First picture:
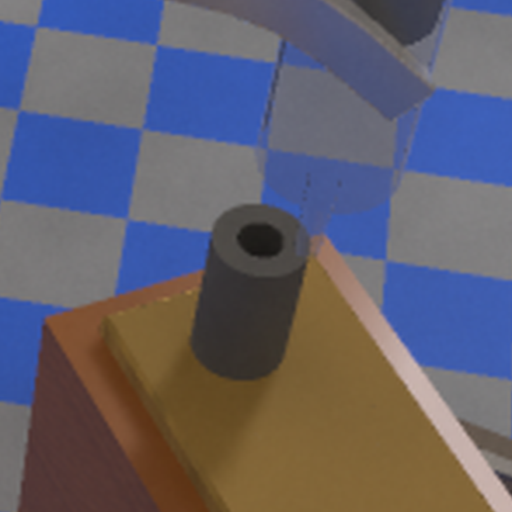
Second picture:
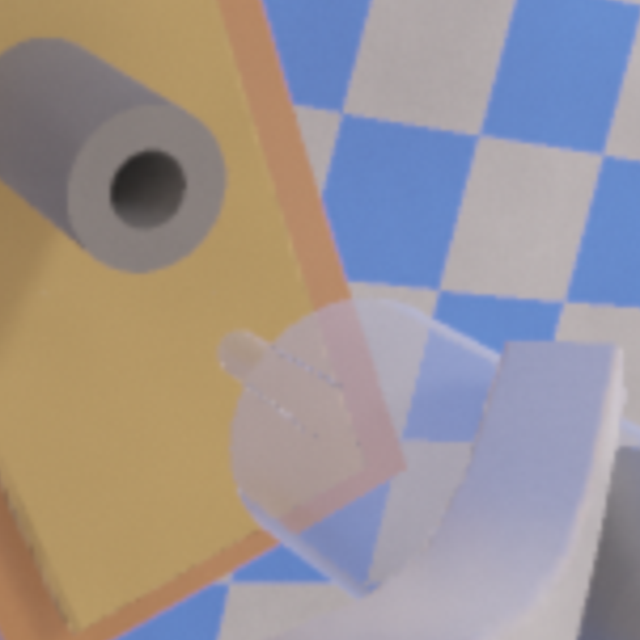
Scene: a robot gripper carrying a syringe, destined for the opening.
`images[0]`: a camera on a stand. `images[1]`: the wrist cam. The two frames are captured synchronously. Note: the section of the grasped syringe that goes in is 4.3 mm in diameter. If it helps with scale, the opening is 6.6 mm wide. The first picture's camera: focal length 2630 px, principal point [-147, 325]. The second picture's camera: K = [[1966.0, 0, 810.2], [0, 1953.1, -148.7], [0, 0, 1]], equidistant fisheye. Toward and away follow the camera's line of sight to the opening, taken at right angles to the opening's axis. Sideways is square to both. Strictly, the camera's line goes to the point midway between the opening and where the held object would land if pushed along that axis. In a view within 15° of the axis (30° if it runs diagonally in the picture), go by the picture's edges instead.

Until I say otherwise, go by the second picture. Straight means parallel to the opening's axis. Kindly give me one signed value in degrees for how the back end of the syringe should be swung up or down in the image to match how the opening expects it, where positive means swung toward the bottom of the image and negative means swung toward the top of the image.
+2°

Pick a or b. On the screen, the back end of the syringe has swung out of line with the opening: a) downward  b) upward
b

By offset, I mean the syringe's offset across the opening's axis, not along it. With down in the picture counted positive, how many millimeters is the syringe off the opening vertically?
6.0 mm

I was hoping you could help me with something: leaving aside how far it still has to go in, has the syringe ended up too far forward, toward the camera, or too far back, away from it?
back
